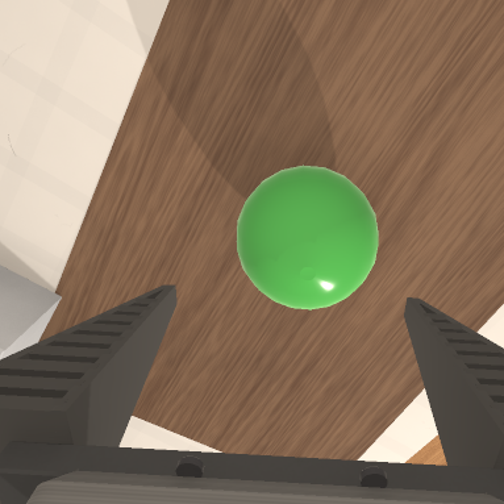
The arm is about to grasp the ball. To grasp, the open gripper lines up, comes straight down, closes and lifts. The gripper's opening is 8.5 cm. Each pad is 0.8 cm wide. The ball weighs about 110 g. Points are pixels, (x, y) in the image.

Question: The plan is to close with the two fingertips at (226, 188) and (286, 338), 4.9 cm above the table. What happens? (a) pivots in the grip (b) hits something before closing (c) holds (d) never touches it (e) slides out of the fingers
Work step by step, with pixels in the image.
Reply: Way in: clear.
The fingers overlap it by 1.4 cm from their tips.
They meet a corner or a slope.
That's too steep for friction to hold.
Answer: e
